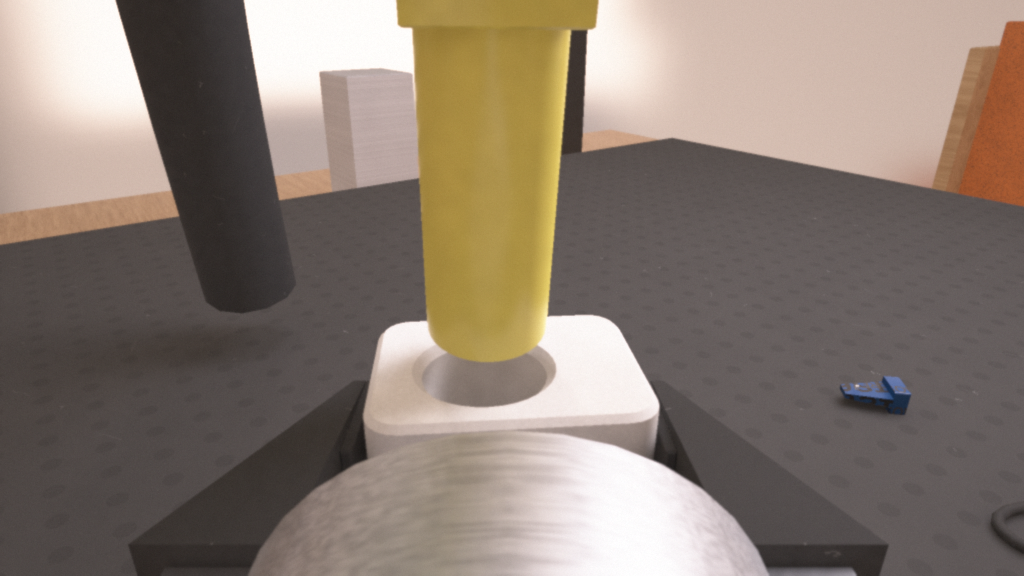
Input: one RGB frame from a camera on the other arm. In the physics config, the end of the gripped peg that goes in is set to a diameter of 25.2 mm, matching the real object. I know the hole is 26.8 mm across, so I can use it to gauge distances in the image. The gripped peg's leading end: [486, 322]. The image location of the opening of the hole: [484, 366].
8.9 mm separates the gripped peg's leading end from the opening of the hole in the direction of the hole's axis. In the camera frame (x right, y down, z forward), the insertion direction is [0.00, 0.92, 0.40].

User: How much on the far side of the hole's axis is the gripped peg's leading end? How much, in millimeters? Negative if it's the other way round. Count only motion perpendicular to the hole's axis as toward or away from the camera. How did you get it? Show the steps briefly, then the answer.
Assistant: Leading end at [486, 322], hole at [484, 366]
Gap along the axis ≈ 8.9 mm
Pushed straight in, it lands at [487, 359]
Its miss has a component of 7.7 px away from the camera
Scale that way ≈ 2.31 px/mm
Offset = 7.7 / 2.31 = 3.3 mm
Answer: +3.3

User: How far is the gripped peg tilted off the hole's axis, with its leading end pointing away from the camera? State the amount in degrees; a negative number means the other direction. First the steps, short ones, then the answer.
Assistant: If it were straight, the gripped peg would be seen about 64° from end-on
It's seen about 52° from end-on
Its rear end leans 64 - 52 = 12° toward the camera, so its leading end points away from the camera
Answer: +12

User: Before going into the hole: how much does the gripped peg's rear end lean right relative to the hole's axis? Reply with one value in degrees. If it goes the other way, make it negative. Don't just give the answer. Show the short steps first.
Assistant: Leading end at [486, 322]
50 mm back along its center line: [490, 87]
If it were straight, that would be at [483, 75]
The difference has a component of 6.3 px right
At about 5.72 px/mm, that's 6.3 / 5.72 = 1.1 mm
Its rear end leans asin(1.1 / 50) = 1° that way, so its leading end points left
Answer: +1
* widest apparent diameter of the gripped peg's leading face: 118 px
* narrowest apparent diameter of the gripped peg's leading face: 73 px
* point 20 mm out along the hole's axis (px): [483, 280]
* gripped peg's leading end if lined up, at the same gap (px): [483, 329]
